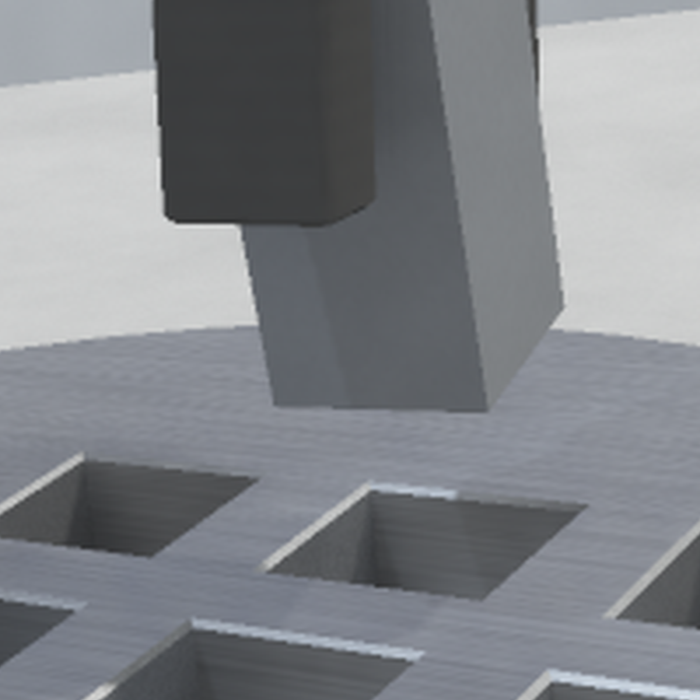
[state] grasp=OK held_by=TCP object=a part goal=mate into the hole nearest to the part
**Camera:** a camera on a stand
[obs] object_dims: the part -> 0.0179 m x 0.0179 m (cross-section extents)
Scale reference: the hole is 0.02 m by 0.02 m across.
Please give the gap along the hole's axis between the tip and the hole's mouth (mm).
17.5

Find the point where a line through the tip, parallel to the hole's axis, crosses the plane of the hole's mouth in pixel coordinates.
[435, 558]

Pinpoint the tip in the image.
[420, 358]

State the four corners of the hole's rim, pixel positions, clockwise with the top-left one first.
[260, 569], [370, 484], [581, 506], [478, 597]

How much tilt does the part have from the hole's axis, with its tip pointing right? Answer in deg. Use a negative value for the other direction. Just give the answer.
4

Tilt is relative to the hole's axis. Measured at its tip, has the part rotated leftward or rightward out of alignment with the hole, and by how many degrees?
Rightward, 4°

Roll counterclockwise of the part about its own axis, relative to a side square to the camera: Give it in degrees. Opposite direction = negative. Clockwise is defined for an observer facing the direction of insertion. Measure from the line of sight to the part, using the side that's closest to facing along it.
-25

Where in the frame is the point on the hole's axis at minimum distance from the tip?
[406, 341]

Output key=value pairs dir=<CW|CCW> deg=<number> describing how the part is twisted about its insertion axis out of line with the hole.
dir=CCW deg=5

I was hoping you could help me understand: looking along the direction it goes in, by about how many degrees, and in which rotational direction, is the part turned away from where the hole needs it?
5° counterclockwise

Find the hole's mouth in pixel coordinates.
[421, 537]

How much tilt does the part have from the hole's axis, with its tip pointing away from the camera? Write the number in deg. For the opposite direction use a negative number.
7

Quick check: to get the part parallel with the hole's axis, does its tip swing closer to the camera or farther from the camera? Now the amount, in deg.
7 degrees closer

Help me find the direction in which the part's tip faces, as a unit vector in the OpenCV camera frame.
[0.23, 0.84, 0.49]

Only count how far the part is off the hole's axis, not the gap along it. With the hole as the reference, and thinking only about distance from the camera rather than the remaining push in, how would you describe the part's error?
Closer to the camera than the target
